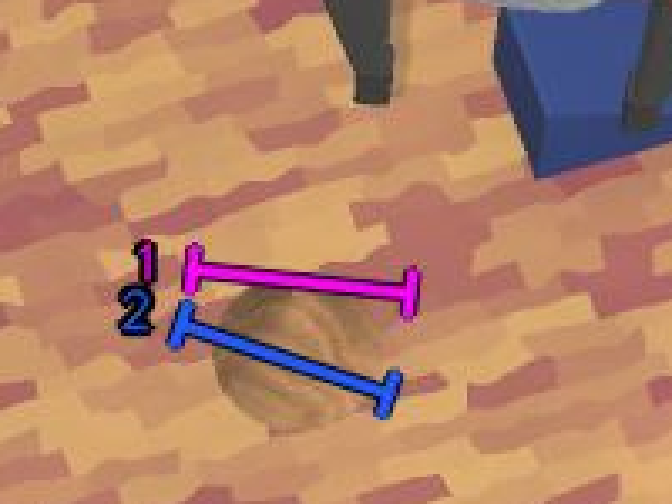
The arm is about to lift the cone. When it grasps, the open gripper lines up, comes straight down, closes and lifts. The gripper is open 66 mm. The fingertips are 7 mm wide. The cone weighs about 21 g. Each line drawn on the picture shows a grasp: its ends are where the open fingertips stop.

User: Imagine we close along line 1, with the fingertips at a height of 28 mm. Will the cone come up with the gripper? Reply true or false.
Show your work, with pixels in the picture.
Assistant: Open fingertips: [192, 269] and [410, 293]
Way in: clear.
The fingers overlap it by 7 mm from their tips.
They meet a corner or a slope.
That's too steep for friction to hold.
Answer: false
